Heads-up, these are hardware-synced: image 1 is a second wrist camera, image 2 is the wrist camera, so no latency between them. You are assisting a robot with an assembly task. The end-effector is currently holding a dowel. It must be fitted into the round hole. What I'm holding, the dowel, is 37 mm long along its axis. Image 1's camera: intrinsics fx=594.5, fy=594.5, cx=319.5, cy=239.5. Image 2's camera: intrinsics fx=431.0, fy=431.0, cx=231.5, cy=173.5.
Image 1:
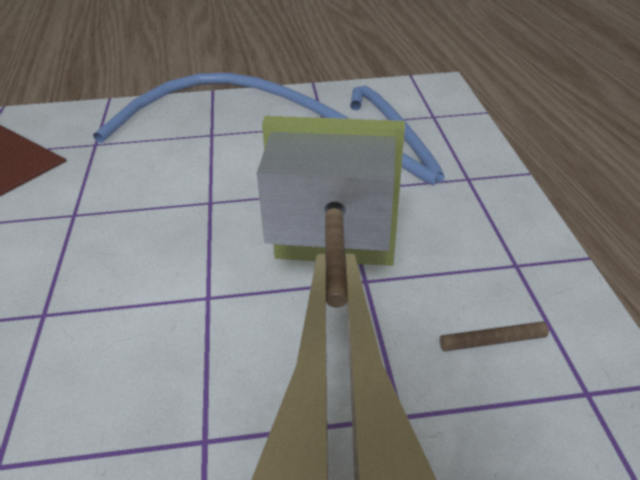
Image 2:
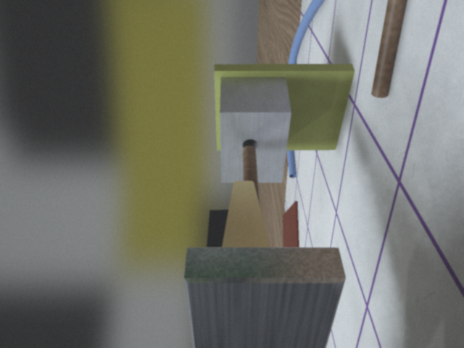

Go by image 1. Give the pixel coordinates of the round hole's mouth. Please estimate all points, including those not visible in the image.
(335, 210)
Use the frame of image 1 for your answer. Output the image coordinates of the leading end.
(334, 215)
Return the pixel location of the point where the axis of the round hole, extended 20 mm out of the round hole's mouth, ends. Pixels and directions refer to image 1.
(328, 252)
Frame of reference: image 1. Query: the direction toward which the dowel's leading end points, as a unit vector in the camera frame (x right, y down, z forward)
[0.00, -0.65, 0.76]
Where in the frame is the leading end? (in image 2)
(249, 150)
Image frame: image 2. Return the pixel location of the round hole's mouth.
(250, 145)
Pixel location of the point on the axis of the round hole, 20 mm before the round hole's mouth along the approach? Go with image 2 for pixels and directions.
(251, 179)
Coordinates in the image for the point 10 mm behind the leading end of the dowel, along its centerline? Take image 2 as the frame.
(249, 165)
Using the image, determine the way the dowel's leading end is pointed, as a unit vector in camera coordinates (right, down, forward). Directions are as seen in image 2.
[0.00, -0.65, 0.76]
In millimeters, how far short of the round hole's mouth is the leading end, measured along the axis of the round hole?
3 mm
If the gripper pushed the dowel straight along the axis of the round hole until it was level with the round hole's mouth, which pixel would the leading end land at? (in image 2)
(248, 145)
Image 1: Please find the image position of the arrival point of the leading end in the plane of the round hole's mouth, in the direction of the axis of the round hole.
(335, 208)
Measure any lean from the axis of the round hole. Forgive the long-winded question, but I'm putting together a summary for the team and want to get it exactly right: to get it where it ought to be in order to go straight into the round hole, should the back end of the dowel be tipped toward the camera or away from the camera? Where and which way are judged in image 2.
Away
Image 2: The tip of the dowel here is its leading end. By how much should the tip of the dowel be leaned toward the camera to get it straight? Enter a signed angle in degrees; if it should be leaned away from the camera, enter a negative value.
6°
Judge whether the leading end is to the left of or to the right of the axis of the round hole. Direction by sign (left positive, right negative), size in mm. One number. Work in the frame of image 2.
1
